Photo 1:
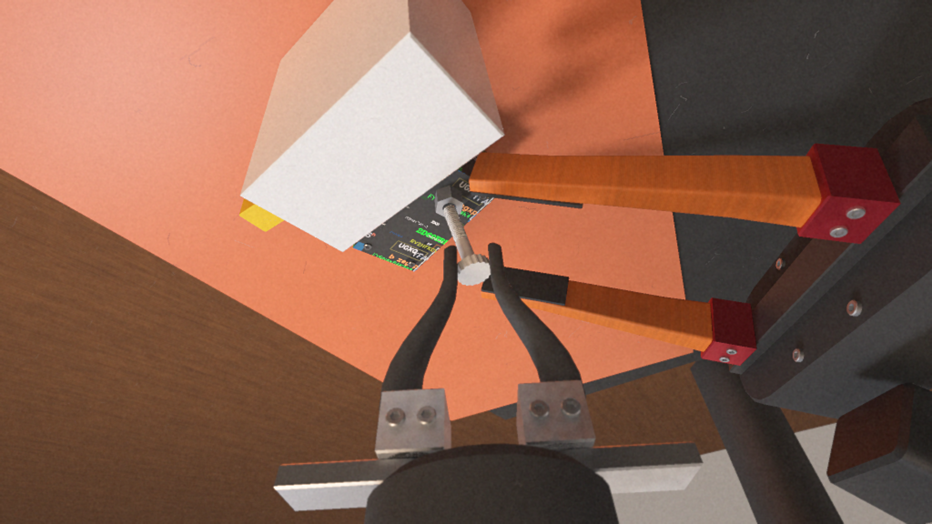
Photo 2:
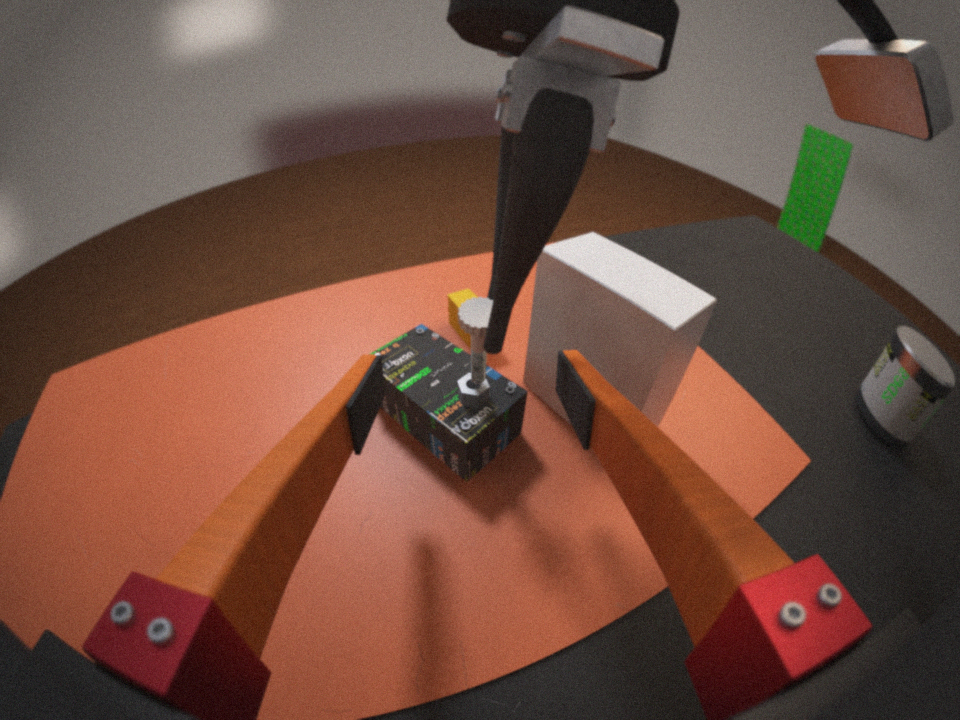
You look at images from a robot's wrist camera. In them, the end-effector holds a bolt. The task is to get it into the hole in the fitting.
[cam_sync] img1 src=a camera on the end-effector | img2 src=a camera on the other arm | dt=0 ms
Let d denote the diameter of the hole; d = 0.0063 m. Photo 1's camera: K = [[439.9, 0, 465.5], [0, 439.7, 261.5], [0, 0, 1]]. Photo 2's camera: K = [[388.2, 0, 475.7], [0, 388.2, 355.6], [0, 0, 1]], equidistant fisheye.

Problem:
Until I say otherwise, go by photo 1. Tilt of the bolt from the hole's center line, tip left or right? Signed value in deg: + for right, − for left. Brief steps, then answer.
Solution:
Tip at (449, 209)
30 mm back along its center line: (469, 259)
If it were straight, that would be at (455, 261)
The difference has a component of 13.4 px right
At about 2.46 px/mm, that's 13.4 / 2.46 = 5.4 mm
Its tail end leans asin(5.4 / 30) = 10° that way, so its tip points left
Answer: -10
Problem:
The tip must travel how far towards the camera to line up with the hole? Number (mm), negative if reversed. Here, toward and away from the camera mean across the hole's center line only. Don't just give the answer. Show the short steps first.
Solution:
Photo 1: tip at (449, 209), hole at (449, 207)
Photo 2: tip at (478, 378), hole at (473, 383)
Let g be the gap along the axis, d the offset away from photo 1's camera, and s the offset to the right in photo 1
s ≈ -0.1 mm
In photo 1 it looks 0.9 mm out along the axis: 0.7 g + 0.71 d = 0.9
In photo 2 it looks 1.9 mm across the axis (right is positive): -1.0 d = 1.9
Solving: g = 3.2 mm, d = -1.9 mm
Answer: -1.9
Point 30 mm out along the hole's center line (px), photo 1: (455, 258)
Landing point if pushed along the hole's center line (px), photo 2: (478, 383)
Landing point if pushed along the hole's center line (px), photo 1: (448, 204)
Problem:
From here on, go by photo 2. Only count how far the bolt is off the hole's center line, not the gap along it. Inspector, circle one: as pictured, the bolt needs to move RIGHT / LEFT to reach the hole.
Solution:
Left
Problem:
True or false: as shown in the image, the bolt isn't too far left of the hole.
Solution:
True
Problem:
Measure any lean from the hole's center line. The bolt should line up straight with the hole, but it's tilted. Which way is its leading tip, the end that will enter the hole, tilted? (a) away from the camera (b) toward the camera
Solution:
a
